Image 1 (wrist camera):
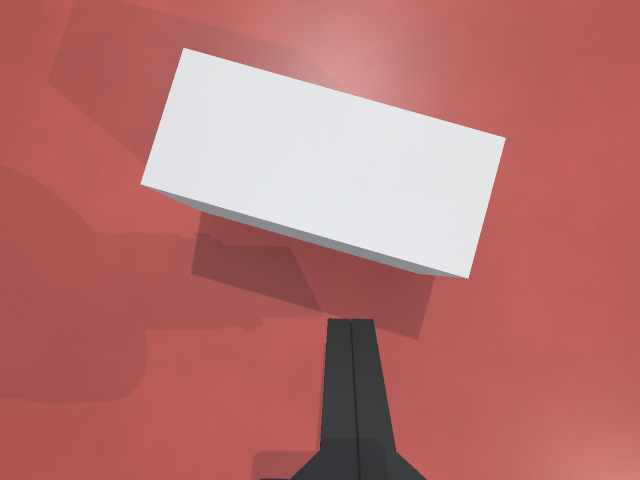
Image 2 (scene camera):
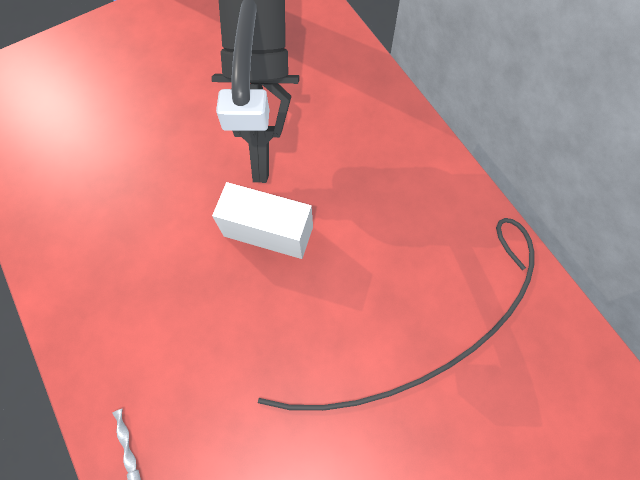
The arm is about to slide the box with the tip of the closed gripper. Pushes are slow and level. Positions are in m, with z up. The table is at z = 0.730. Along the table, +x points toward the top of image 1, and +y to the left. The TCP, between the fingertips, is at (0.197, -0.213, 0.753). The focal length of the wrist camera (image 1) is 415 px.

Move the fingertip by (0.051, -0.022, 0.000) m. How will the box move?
It slides, and turns counterclockwise by about 35° (seen from above).
